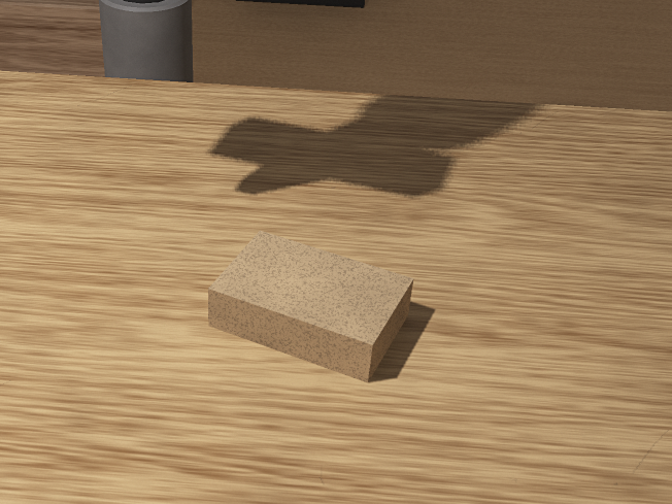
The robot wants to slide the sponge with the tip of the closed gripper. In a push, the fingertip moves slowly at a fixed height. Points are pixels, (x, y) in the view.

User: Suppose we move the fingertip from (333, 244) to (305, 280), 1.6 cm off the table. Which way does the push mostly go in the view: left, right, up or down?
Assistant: down

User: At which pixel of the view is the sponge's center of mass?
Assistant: (310, 302)

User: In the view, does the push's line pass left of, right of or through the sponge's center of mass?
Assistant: Left of it

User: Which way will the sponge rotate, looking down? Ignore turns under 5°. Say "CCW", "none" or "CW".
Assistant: CCW
